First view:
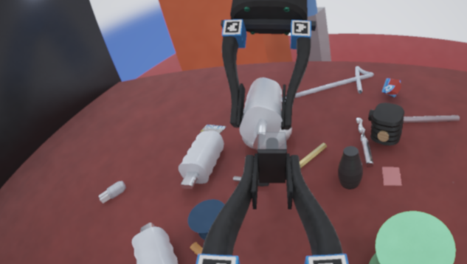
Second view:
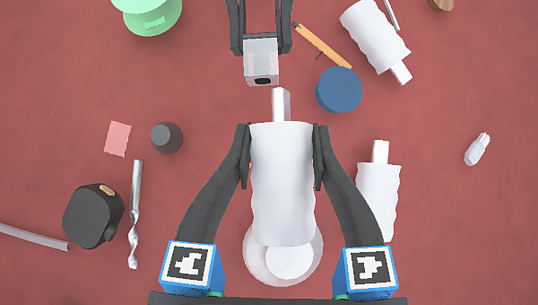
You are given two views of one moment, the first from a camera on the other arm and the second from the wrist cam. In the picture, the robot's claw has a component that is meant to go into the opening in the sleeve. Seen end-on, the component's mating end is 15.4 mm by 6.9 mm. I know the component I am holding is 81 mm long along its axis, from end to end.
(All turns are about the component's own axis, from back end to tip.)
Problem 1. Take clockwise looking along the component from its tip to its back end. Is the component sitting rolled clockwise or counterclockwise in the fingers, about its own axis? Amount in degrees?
21° clockwise

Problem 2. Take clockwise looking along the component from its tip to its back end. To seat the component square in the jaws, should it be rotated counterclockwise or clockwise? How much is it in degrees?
21° counterclockwise

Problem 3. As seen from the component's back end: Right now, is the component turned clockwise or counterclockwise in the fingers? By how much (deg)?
21° counterclockwise

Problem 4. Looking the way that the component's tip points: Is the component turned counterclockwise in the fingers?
Yes
